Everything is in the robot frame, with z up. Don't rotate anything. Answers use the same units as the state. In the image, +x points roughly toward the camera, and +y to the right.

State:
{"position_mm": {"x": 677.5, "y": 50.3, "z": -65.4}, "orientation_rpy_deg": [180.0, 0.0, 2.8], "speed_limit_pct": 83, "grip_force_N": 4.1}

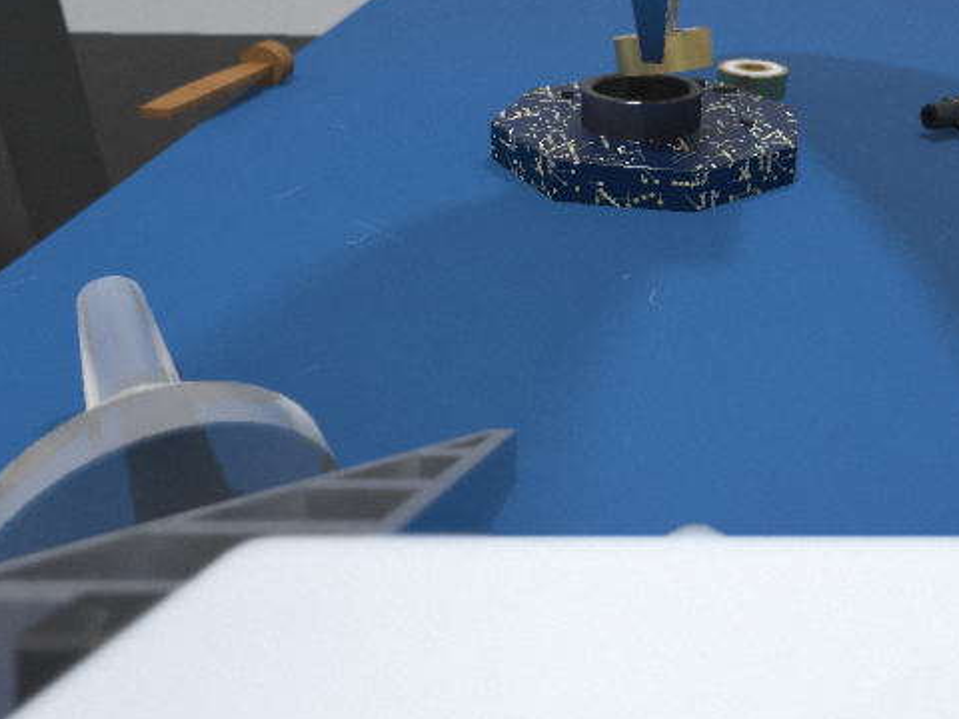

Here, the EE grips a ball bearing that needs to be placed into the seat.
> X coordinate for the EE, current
677.5
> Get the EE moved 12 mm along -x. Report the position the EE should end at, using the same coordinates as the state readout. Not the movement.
{"x": 665.5, "y": 50.3, "z": -65.4}
